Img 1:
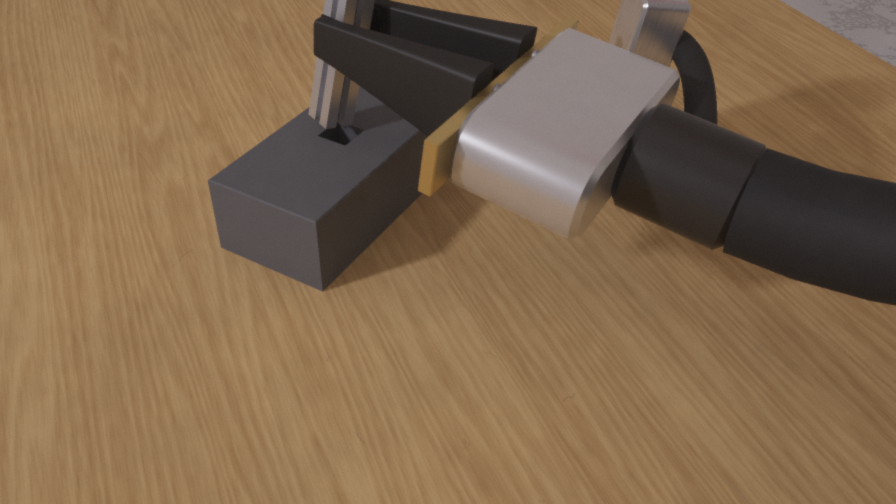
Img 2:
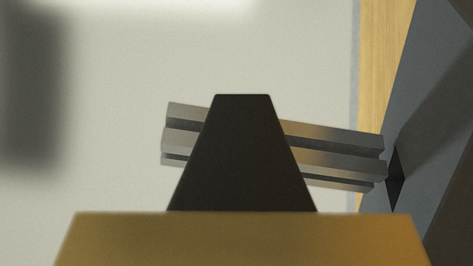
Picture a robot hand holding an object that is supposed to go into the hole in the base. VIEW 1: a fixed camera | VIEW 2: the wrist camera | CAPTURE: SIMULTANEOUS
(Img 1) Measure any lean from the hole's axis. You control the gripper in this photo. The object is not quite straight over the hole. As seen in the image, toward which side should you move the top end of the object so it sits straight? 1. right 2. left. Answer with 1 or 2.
2
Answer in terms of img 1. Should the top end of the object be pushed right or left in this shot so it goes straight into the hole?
Left.
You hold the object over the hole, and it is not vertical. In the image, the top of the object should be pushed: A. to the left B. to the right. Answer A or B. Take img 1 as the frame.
A
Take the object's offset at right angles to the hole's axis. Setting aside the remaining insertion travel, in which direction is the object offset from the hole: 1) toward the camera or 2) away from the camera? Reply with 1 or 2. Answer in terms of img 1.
2
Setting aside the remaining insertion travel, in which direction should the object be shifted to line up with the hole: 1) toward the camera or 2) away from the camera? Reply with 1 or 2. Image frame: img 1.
1
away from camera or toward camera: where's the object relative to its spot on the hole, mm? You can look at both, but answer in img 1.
away from camera, 3.8 mm
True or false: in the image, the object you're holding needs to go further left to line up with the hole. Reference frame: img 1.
False
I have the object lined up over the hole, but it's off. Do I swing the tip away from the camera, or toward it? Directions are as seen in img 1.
Away from the camera.
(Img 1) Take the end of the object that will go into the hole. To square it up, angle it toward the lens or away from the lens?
Away from the lens
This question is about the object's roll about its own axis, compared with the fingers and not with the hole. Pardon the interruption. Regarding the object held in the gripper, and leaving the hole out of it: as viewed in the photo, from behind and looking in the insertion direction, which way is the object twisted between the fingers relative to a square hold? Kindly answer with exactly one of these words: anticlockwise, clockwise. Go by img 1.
clockwise
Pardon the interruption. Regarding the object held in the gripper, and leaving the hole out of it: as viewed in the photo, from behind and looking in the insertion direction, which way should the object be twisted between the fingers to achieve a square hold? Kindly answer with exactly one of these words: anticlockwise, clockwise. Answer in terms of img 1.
anticlockwise
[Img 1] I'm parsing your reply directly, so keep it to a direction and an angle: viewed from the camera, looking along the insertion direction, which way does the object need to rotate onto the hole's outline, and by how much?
counterclockwise 21.1°
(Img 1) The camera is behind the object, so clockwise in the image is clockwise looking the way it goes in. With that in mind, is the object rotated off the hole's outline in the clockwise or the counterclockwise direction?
It's rotated off in the clockwise direction.
